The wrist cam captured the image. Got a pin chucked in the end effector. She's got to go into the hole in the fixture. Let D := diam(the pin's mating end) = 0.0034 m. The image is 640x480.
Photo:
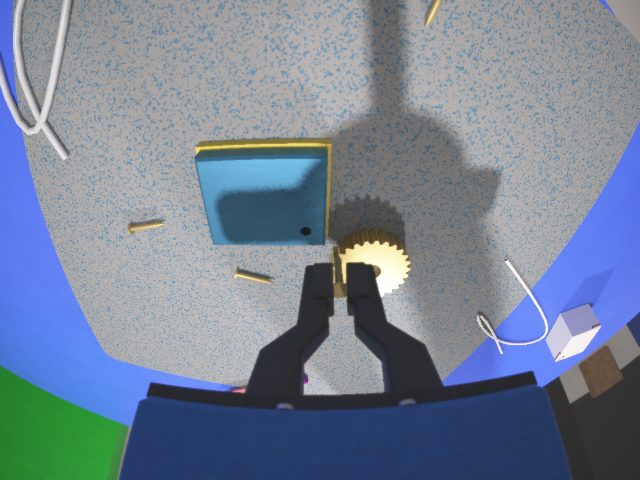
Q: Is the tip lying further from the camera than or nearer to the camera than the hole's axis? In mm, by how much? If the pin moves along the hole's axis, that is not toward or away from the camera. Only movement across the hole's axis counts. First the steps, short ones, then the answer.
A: Tip at (337, 253), hole at (305, 231)
Gap along the axis ≈ 22.5 mm
Pushed straight in, it lands at (334, 224)
Its miss has a component of 6.7 px nearer to the camera
Scale that way ≈ 1.53 px/mm
Offset = 6.7 / 1.53 = 4.4 mm
Final answer: 4.4 mm nearer

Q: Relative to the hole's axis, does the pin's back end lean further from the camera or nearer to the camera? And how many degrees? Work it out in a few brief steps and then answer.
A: If it were straight, the pin would be seen about 42° from end-on
It's seen about 33° from end-on
Its back end leans 42 - 33 = 9° nearer to the camera, so its tip points further from the camera
Final answer: 9° nearer
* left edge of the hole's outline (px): (300, 231)
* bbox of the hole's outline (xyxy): [300, 227, 311, 235]
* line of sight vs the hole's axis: 38°
